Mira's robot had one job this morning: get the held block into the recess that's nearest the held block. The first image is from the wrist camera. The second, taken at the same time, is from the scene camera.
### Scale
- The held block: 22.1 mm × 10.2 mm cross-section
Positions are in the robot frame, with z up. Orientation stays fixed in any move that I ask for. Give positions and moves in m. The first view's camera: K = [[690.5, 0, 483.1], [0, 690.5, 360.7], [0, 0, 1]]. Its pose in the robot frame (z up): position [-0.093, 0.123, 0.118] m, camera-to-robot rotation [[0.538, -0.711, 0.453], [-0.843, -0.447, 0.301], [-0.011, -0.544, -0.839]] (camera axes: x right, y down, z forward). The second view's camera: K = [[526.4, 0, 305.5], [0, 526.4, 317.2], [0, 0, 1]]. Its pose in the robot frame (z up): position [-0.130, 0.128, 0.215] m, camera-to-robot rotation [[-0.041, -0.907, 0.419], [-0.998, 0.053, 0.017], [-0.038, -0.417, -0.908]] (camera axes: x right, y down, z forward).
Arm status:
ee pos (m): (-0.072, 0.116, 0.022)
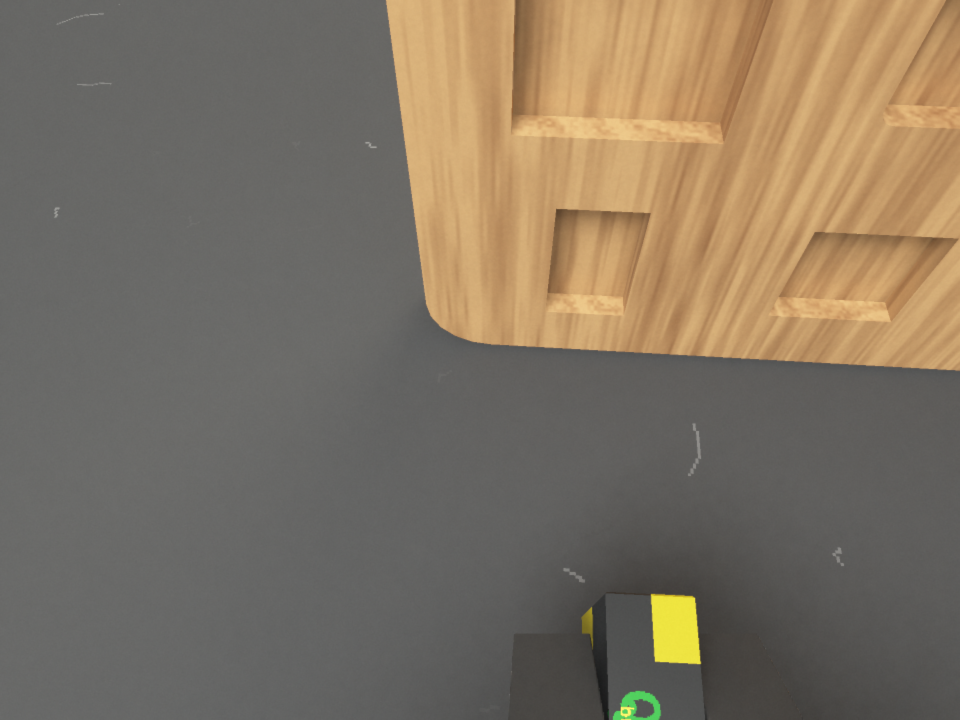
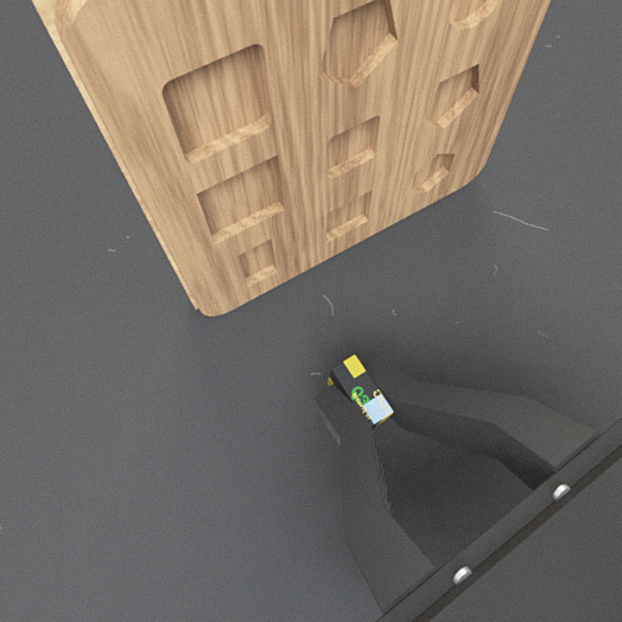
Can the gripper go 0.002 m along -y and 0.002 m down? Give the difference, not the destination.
(0.000, -0.002, -0.002)
